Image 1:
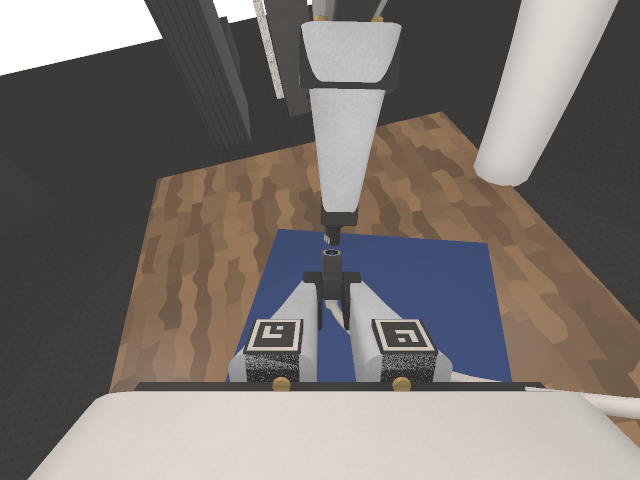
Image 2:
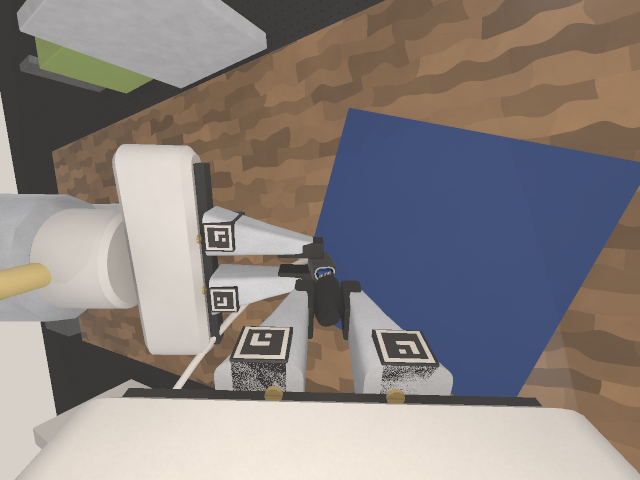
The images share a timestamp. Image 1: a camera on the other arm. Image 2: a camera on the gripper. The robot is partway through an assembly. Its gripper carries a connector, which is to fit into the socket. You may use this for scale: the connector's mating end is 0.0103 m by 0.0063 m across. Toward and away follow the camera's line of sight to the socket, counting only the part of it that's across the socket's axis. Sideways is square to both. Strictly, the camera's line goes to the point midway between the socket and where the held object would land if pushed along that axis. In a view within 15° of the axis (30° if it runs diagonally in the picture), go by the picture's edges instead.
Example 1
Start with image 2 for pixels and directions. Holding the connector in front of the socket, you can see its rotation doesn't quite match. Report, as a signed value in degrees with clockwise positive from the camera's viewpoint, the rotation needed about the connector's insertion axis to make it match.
+22 degrees
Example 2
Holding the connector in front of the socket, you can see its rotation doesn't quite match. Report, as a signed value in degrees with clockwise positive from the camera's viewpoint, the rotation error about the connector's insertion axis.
-22 degrees
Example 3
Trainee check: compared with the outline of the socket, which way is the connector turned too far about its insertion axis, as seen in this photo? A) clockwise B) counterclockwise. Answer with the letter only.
B
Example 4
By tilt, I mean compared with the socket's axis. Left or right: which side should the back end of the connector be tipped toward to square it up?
Right
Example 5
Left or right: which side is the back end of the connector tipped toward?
Left
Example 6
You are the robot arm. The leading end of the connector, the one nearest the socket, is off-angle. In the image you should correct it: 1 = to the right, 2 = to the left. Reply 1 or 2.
2
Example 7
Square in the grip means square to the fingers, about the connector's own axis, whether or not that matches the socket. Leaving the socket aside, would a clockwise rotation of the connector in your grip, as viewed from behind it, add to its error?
No
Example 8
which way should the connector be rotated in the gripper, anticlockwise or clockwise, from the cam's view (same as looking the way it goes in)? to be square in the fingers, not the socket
clockwise
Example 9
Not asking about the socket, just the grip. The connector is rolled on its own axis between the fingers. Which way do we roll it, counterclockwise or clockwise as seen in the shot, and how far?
Clockwise, 22°
